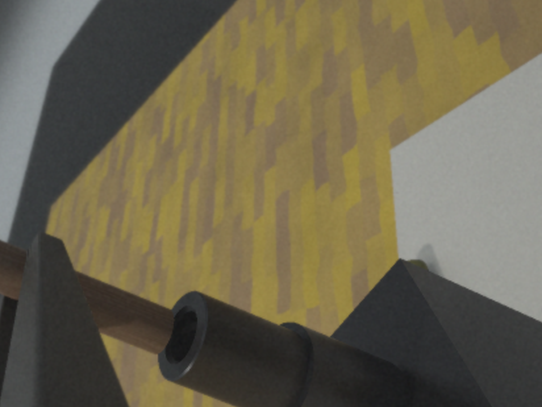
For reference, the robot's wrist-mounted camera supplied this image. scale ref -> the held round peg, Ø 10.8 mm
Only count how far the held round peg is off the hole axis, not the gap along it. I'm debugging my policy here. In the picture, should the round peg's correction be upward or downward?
Upward
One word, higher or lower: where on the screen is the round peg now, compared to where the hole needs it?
lower
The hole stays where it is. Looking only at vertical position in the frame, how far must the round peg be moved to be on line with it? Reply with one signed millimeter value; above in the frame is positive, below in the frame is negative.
+0.9 mm
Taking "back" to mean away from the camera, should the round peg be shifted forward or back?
forward
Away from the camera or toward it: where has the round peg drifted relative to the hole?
Away from it
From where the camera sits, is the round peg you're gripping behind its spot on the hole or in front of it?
Behind
